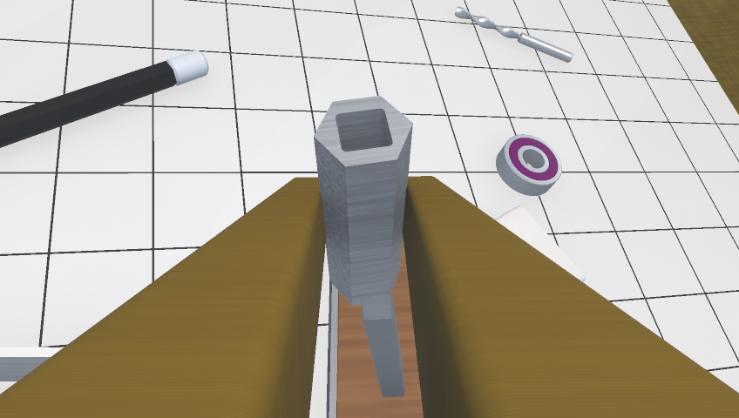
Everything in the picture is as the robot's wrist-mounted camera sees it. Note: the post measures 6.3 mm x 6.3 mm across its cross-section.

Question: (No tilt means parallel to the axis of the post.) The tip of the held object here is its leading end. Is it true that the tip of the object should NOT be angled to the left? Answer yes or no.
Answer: yes

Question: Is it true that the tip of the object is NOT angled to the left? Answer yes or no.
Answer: no

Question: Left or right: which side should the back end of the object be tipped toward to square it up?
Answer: Left

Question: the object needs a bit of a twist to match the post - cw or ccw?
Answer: cw

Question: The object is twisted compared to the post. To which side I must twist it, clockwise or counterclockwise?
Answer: Clockwise

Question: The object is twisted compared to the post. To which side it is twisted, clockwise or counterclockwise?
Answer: Counterclockwise

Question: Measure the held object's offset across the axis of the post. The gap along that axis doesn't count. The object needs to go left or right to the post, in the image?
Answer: Right
